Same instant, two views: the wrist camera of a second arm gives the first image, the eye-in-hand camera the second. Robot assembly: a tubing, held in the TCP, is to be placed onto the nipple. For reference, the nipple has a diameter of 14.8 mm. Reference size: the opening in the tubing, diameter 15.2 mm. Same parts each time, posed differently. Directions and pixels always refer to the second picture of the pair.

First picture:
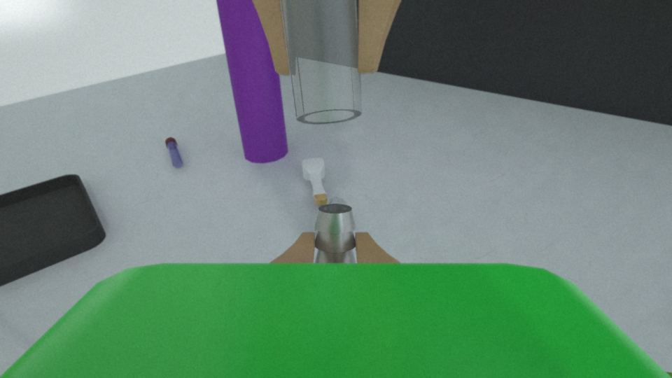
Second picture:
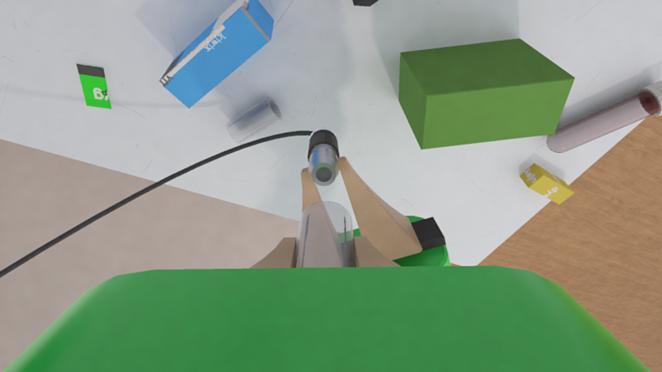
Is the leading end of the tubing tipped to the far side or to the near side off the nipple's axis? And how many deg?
11° to the near side

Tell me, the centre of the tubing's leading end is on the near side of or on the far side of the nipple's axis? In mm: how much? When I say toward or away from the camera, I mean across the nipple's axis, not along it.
8.2 mm to the far side

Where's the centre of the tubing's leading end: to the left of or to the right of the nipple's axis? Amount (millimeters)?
0.7 mm right

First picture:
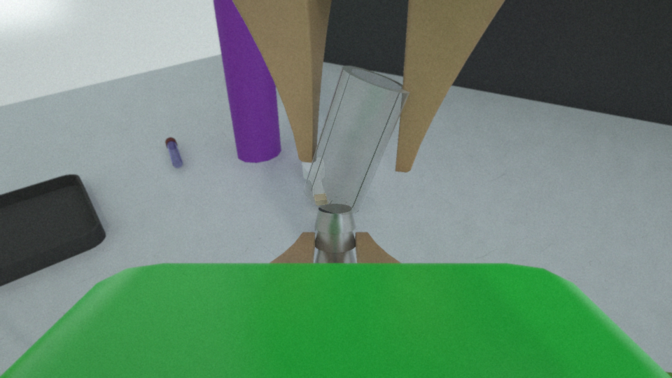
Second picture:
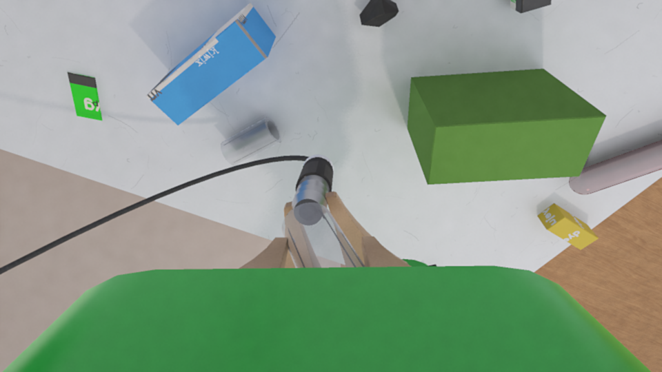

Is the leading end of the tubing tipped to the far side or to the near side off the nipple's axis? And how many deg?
4° to the near side

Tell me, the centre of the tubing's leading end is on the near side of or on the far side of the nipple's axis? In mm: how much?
3.1 mm to the far side

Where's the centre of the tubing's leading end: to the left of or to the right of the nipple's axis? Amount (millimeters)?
0.7 mm right
